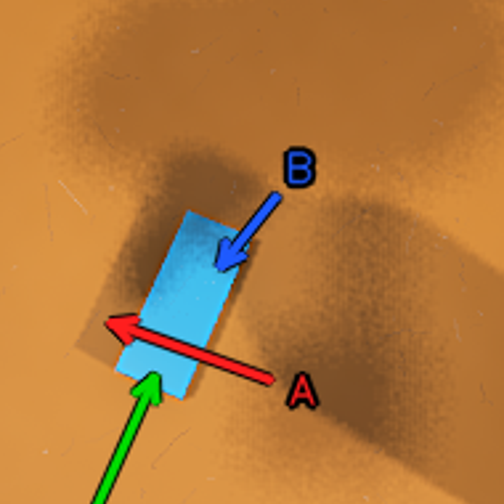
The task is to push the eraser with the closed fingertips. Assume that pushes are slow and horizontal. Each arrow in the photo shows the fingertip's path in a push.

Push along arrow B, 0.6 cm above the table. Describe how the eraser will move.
It slides along with almost no turn.
